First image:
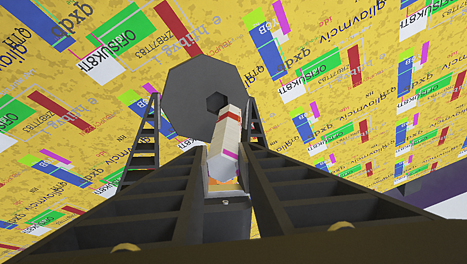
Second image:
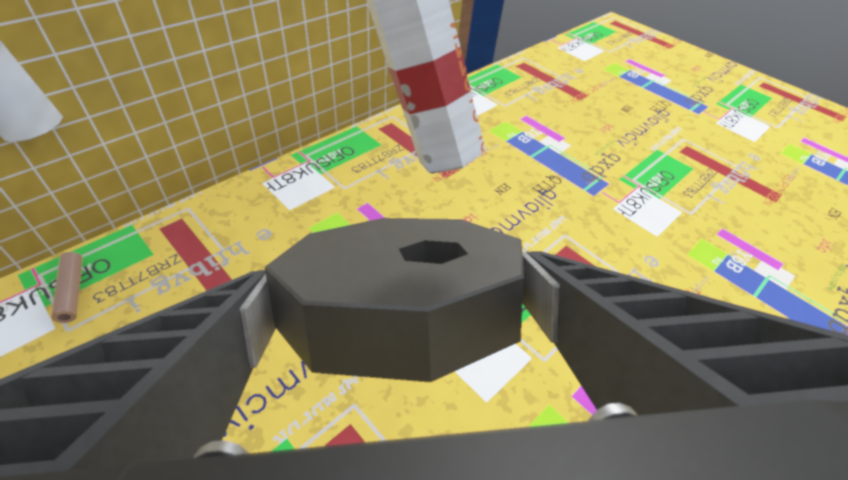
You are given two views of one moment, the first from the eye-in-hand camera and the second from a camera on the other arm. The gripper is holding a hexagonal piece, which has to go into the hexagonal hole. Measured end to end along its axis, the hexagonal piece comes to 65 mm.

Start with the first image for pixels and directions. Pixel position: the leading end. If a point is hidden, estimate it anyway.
x=230, y=114
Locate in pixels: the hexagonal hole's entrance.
x=217, y=103
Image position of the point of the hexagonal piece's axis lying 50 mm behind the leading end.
x=224, y=152
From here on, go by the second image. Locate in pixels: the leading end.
x=452, y=159
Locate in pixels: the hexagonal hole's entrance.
x=432, y=251
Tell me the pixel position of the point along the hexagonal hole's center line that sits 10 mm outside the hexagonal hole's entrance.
x=431, y=212
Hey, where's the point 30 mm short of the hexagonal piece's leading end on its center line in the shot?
x=412, y=19
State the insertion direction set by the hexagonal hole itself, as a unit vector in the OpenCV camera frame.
[0.03, 0.94, 0.34]
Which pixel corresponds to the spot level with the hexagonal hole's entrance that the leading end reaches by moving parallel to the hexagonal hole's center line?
x=453, y=254
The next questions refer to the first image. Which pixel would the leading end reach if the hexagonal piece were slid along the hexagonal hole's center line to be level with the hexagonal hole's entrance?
x=223, y=108
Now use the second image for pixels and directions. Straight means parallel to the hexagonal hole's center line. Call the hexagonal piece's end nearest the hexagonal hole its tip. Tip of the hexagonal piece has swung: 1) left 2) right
2
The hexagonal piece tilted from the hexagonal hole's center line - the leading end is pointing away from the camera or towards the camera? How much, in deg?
Away, 12°
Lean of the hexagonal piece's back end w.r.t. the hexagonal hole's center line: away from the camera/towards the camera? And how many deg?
Towards, 12°
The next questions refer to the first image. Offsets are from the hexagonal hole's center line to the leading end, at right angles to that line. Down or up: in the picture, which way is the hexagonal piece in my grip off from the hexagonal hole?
down
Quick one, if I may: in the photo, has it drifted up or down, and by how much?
Down, 3.4 mm
